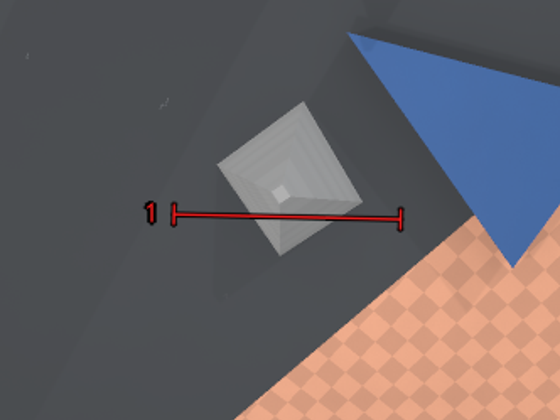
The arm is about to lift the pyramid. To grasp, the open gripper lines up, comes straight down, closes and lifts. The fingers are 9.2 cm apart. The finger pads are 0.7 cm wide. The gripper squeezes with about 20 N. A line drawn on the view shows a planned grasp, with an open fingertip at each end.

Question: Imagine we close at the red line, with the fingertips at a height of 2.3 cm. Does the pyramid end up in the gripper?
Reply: No
